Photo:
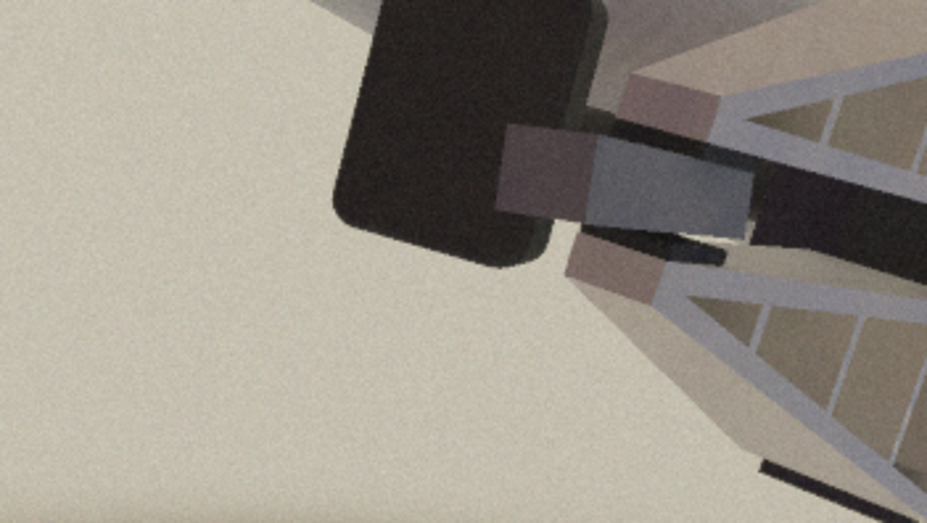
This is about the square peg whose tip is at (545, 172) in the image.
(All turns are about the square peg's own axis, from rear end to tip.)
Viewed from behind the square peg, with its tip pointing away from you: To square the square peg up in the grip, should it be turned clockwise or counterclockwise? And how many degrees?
Counterclockwise, 9°
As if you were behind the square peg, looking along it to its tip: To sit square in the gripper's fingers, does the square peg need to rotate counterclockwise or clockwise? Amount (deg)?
Counterclockwise, 9°
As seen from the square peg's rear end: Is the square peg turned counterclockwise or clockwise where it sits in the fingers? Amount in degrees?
Clockwise, 9°
